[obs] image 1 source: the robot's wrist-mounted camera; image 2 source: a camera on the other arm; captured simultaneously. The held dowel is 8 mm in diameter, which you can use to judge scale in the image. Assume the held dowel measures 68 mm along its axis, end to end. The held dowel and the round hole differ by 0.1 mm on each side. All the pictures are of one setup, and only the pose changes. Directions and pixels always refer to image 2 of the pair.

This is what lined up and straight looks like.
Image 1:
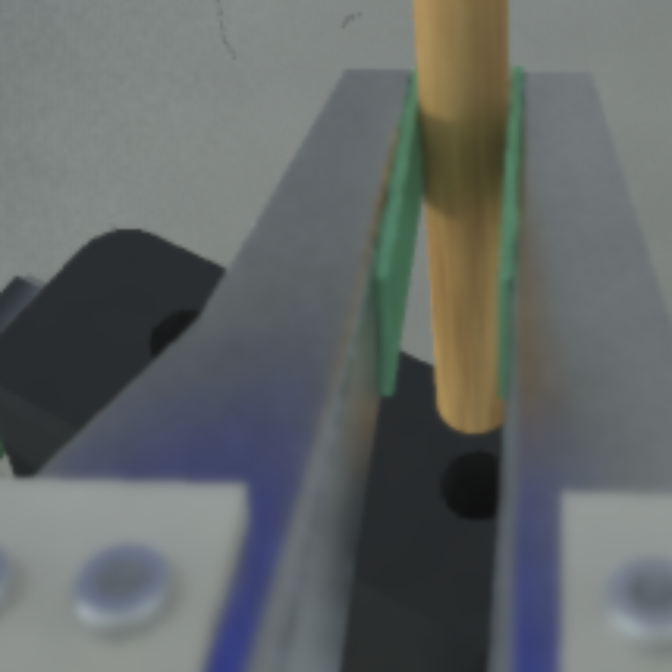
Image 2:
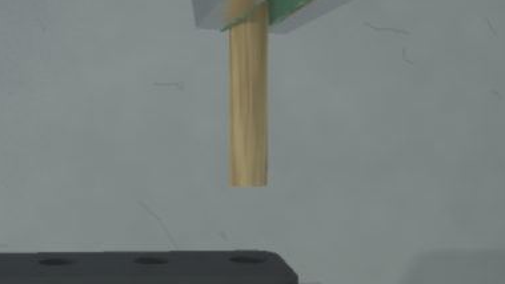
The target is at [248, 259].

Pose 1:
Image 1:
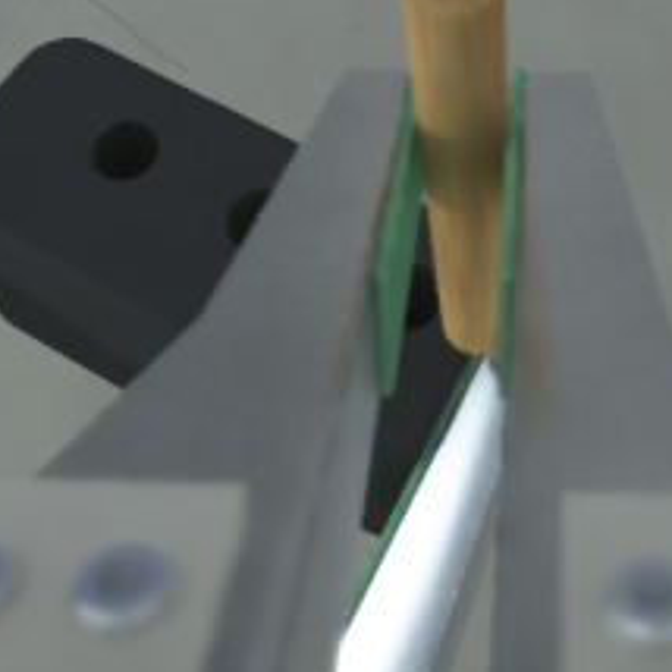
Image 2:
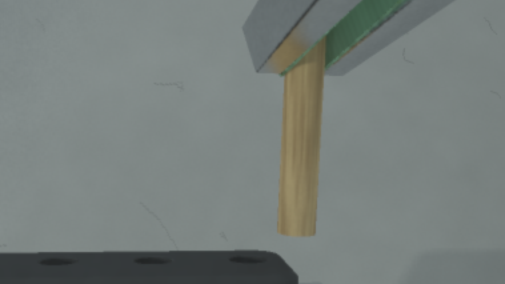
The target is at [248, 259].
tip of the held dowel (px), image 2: [296, 232]

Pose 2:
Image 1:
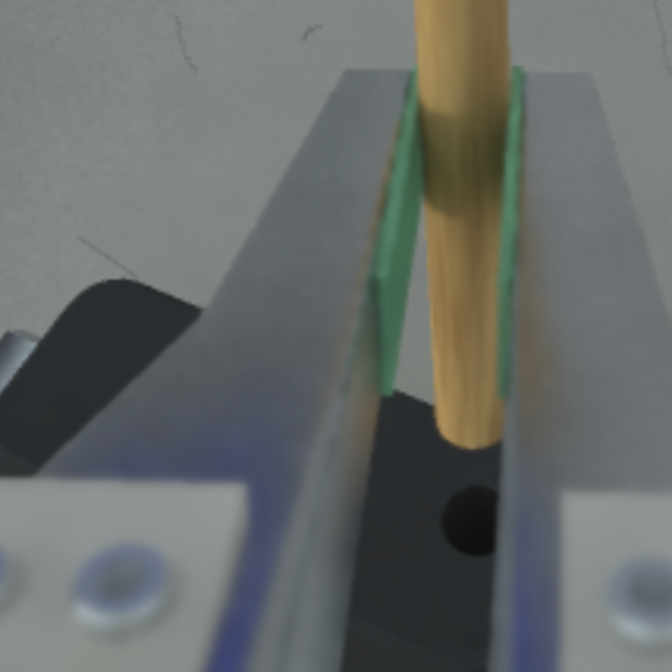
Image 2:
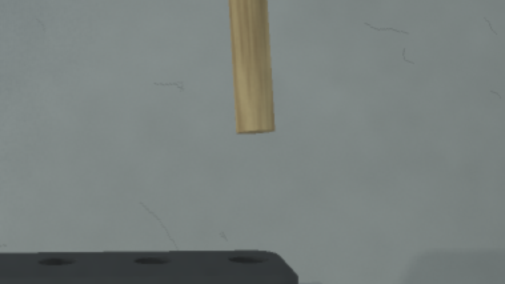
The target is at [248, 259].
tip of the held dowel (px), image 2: [255, 132]

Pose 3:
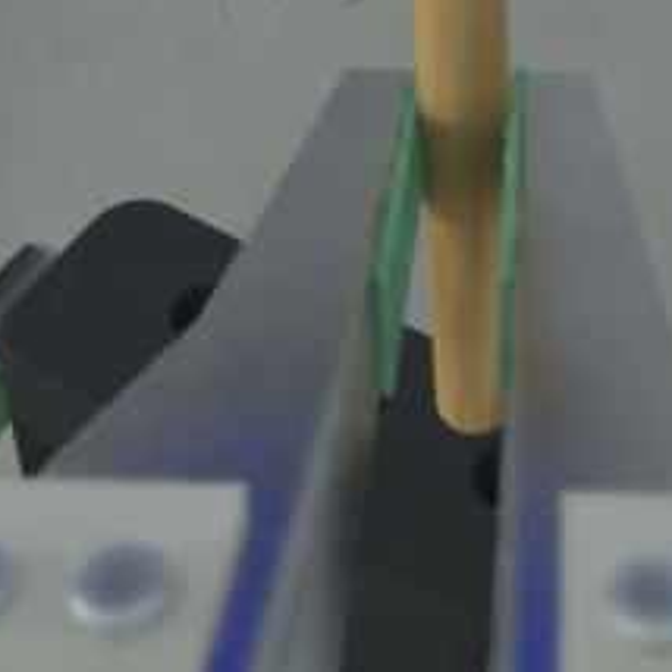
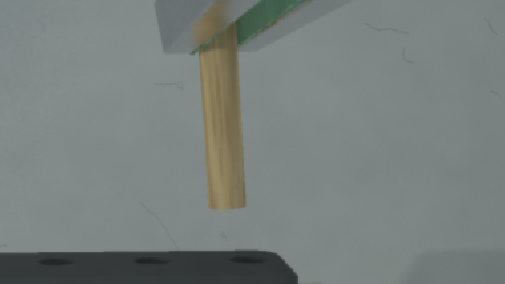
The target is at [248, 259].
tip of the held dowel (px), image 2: [227, 206]

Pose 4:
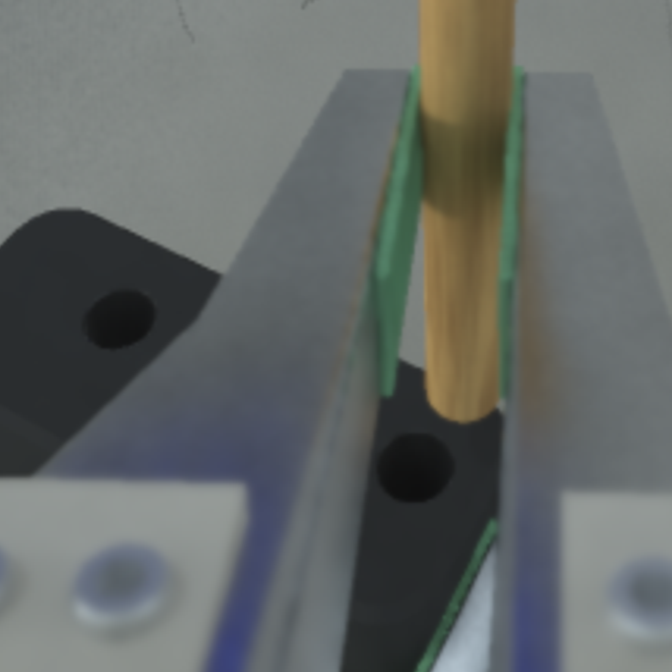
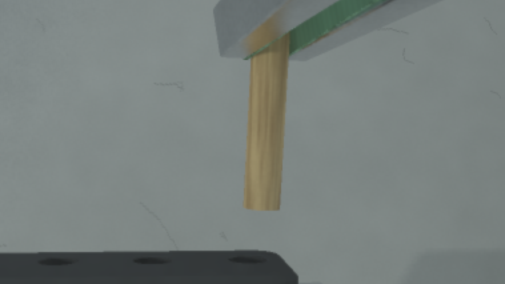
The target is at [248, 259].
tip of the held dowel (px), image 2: [261, 208]
